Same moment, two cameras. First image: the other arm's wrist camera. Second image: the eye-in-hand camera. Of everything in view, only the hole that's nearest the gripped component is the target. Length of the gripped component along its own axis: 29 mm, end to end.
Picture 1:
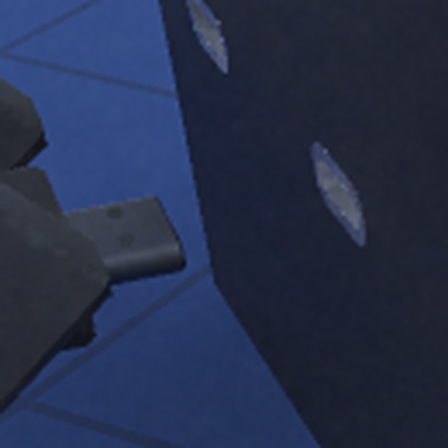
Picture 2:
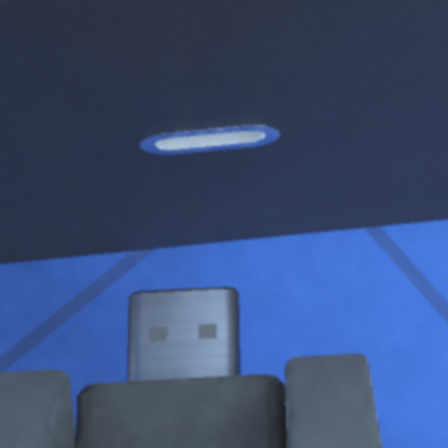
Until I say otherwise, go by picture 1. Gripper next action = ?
Tilt the gripped component's tail end 3° toward the bottom of the picture, pivoting on its tip. Turn it 4° anticlockwise, as seen from its tail end. Shift the gripped component 3.0 mm nearer to the camera. Then push it straight in.
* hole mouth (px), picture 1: (338, 193)
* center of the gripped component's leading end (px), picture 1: (171, 232)
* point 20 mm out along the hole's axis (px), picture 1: (53, 265)
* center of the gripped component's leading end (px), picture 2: (184, 291)
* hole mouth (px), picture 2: (210, 139)
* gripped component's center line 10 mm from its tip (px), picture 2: (184, 428)
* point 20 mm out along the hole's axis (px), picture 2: (224, 402)
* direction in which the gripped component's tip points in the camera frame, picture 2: [-0.06, -0.91, 0.41]
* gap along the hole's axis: 11.5 mm
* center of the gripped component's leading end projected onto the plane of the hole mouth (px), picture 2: (177, 148)
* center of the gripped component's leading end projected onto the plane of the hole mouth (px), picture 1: (328, 192)
